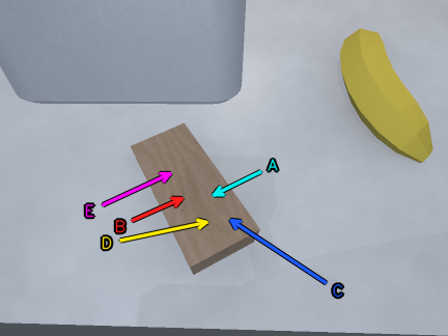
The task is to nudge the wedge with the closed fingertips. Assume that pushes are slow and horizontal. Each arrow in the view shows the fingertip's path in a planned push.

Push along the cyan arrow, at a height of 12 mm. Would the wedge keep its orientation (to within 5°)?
Yes
